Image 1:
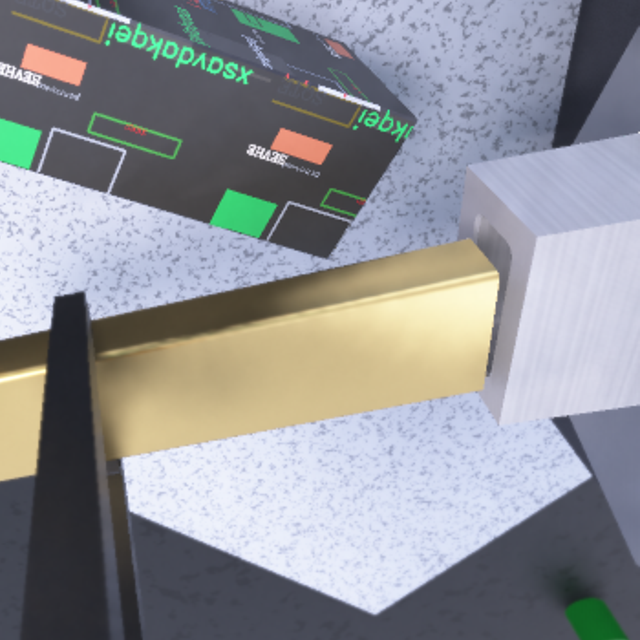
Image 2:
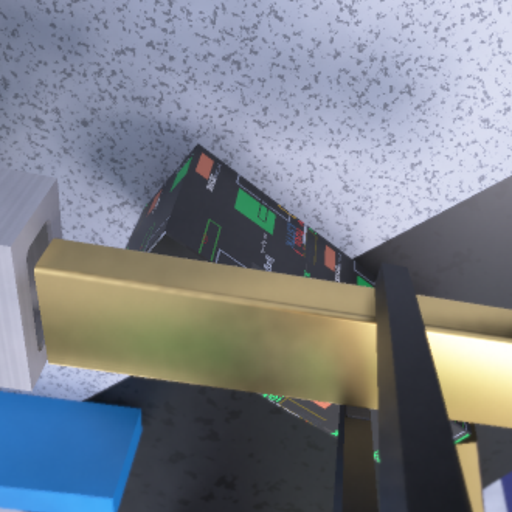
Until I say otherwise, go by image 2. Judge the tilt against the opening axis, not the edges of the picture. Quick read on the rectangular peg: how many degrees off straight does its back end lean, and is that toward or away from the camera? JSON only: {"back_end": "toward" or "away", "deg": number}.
{"back_end": "toward", "deg": 2}
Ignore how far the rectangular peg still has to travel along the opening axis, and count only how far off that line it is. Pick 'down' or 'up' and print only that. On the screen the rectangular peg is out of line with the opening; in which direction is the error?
down
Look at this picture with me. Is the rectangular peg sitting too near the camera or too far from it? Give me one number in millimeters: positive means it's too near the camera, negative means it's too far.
+4.0 mm
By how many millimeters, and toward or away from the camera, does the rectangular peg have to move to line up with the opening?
4.0 mm away from the camera.
